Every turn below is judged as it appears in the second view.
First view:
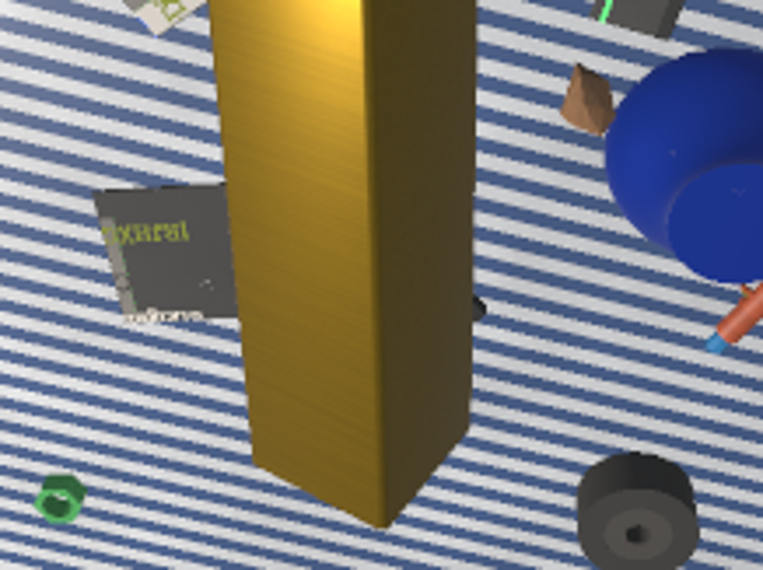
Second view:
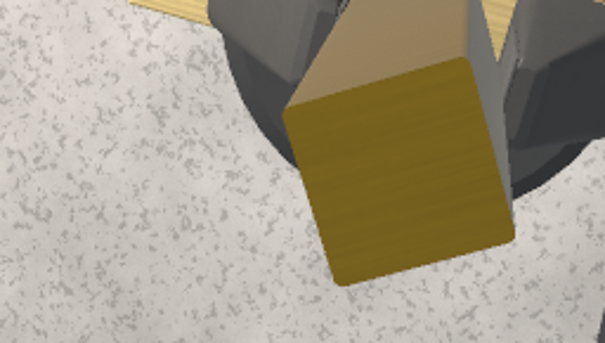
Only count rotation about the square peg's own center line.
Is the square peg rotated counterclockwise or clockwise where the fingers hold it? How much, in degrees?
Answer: 32 deg counterclockwise
